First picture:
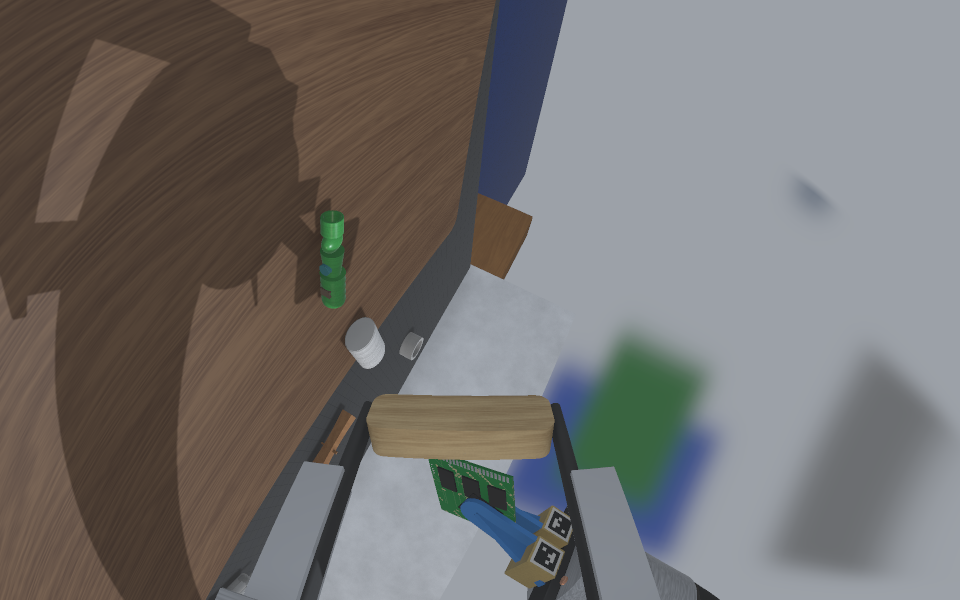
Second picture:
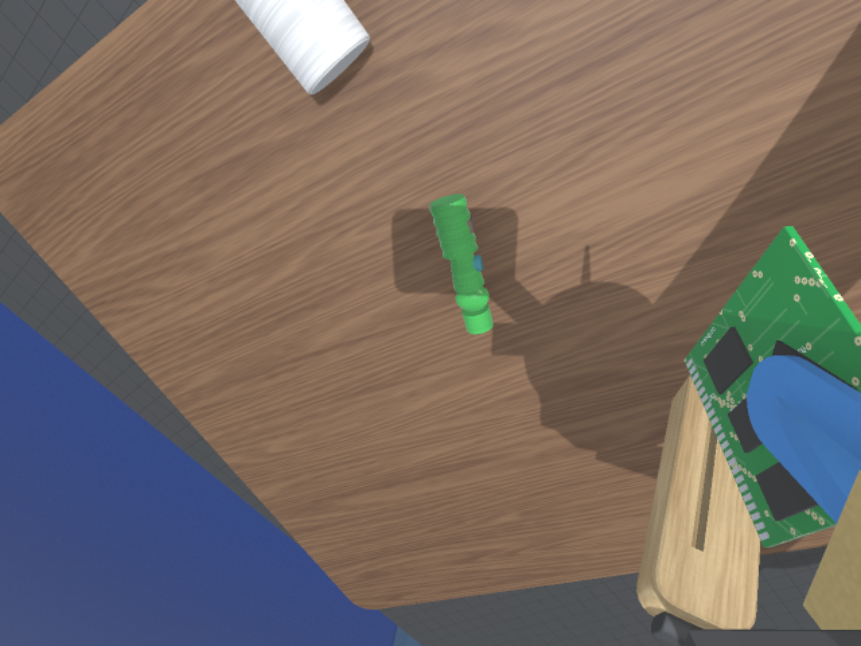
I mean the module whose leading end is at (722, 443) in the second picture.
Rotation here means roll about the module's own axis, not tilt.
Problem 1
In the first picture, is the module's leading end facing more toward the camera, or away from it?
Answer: toward

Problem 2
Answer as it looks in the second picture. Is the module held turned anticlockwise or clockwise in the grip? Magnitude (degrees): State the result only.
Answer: anticlockwise, 5 degrees

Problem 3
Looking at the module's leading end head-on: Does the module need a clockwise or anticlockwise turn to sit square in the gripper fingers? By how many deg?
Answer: anticlockwise, 5 degrees

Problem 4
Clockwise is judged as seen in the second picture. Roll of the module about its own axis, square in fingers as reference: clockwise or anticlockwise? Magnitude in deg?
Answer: anticlockwise, 5 degrees
